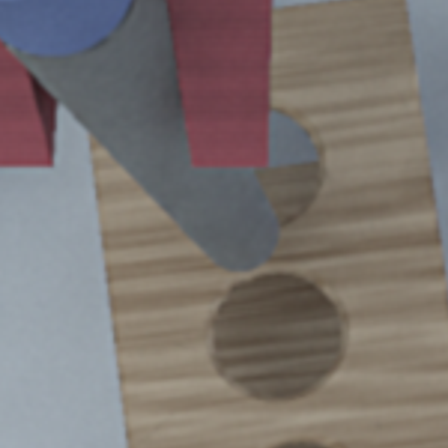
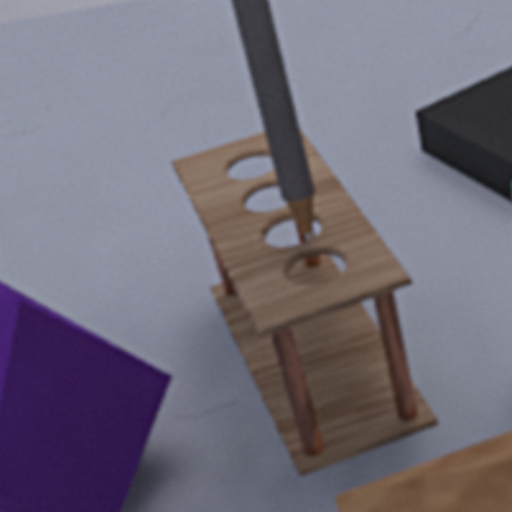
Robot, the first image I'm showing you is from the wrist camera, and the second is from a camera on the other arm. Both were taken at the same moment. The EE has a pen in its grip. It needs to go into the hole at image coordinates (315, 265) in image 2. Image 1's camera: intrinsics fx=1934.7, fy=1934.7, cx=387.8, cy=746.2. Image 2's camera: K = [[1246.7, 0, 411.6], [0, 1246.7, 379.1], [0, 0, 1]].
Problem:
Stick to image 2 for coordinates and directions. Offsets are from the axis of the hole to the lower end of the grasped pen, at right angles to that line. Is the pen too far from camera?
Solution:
Yes
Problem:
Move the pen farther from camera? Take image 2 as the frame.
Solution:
No
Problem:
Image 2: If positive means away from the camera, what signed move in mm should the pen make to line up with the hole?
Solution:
-8.9 mm
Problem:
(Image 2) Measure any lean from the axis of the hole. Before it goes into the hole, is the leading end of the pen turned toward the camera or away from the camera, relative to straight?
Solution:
toward
